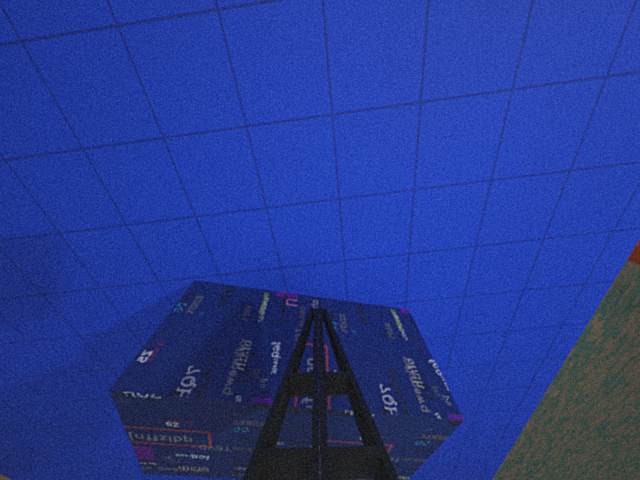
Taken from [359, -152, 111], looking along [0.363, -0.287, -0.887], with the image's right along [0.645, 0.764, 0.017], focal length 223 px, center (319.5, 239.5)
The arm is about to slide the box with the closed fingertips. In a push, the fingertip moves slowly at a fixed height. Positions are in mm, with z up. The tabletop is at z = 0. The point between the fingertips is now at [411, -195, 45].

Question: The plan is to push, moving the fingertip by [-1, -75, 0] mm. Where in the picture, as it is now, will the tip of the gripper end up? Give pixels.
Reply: [201, 384]

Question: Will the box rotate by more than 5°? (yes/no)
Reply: yes

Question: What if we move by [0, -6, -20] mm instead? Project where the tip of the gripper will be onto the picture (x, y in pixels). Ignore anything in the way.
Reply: [308, 287]

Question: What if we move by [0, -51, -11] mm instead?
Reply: [241, 344]
